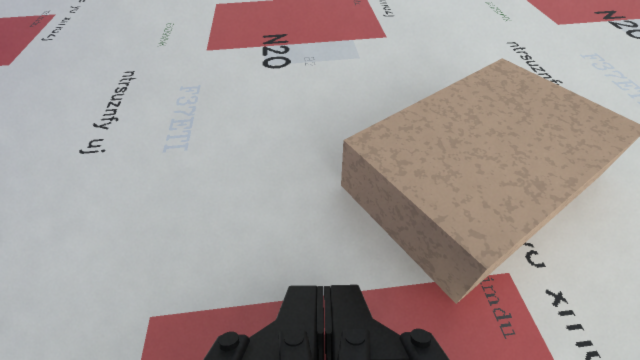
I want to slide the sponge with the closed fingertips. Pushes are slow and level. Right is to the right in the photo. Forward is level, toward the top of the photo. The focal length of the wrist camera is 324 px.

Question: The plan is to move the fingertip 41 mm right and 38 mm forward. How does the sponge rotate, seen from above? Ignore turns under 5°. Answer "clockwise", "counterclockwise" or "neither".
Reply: neither
